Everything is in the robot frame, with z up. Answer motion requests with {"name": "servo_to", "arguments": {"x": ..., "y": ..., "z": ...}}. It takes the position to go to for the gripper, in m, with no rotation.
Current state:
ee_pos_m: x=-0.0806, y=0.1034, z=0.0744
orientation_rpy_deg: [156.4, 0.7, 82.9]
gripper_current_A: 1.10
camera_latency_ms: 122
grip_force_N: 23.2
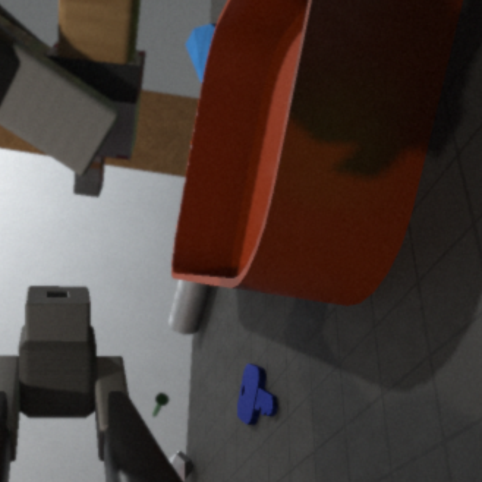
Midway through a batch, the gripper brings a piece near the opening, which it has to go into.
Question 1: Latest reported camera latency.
122 ms
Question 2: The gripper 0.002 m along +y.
{"name": "servo_to", "arguments": {"x": -0.0806, "y": 0.1054, "z": 0.0744}}
